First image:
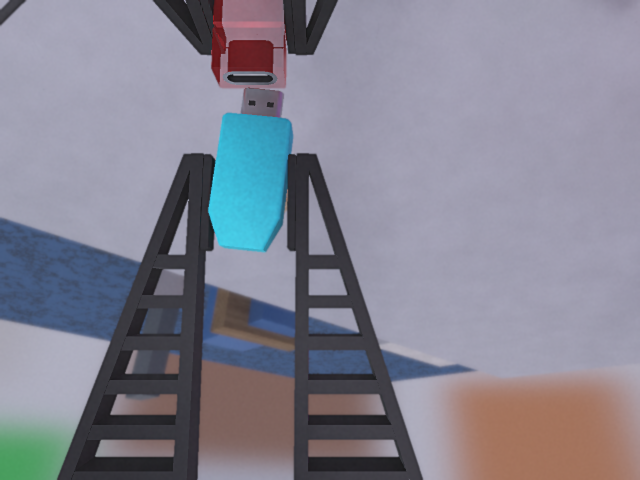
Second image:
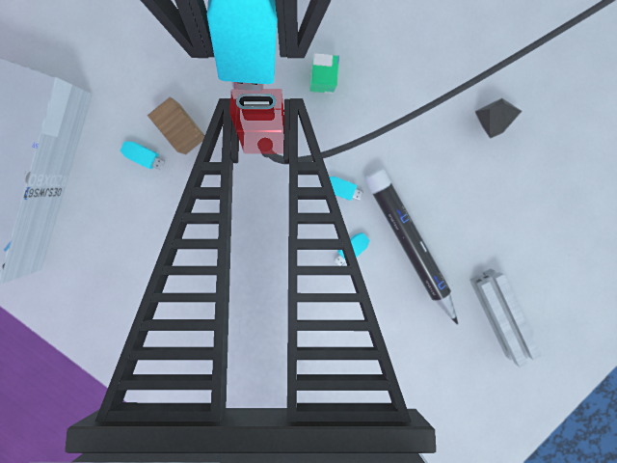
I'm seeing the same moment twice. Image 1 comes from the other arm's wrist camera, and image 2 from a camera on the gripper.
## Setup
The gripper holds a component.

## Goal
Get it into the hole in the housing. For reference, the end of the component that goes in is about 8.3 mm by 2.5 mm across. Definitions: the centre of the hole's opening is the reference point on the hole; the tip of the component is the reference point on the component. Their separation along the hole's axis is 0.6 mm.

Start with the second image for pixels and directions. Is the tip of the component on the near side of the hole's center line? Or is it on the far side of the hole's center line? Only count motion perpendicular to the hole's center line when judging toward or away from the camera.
Far side

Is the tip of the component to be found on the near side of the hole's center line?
No

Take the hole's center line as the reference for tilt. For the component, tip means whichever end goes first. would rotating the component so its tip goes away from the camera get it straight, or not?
no

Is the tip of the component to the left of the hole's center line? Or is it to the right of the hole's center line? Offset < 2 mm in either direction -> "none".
none

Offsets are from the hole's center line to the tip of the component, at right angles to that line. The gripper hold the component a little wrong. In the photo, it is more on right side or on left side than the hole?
Left side

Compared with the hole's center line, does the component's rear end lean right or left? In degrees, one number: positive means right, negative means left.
6

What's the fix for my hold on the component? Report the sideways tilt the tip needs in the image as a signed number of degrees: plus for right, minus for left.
6°

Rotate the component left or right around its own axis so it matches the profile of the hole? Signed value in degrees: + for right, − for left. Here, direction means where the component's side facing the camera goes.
0

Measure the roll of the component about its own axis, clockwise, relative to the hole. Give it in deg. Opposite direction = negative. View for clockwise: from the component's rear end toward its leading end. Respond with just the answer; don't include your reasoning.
0
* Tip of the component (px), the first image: (264, 91)
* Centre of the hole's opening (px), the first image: (250, 78)
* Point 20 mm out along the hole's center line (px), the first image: (247, 178)
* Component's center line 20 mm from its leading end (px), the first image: (251, 186)
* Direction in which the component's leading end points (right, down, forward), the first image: [0.10, -0.98, 0.15]
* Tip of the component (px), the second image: (248, 86)
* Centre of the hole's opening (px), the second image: (256, 101)
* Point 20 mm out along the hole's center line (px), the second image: (244, 46)
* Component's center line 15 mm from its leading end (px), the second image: (245, 45)
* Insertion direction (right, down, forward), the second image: [0.00, 0.26, 0.97]
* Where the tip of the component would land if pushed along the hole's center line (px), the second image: (248, 87)
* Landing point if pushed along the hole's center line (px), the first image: (264, 89)
